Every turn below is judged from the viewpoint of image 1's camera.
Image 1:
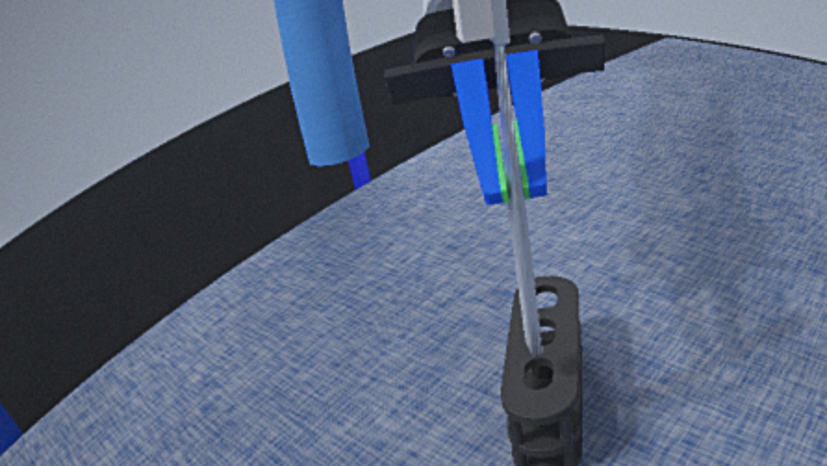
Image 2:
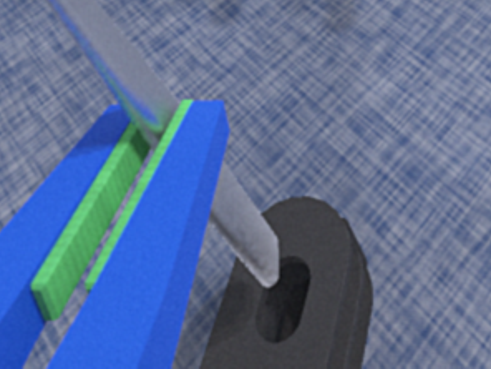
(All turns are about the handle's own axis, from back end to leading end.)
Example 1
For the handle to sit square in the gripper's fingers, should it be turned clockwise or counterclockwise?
clockwise

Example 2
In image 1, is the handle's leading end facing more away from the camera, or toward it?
away
